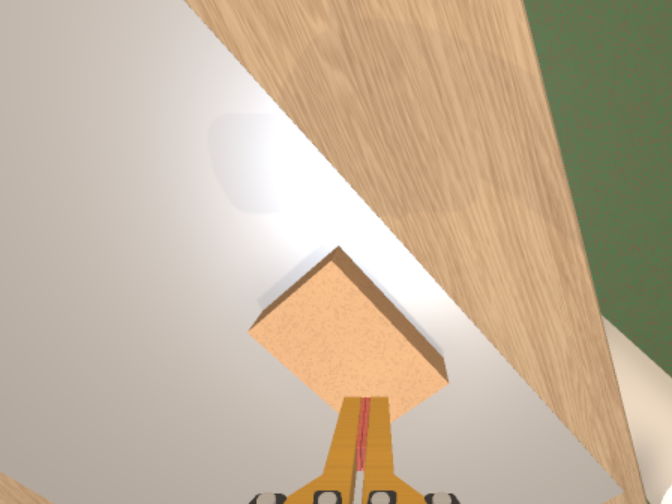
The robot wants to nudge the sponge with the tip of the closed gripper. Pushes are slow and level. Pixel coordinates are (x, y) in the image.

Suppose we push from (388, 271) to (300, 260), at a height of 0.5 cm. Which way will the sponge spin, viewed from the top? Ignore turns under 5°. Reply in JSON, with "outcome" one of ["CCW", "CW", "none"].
{"outcome": "CCW"}
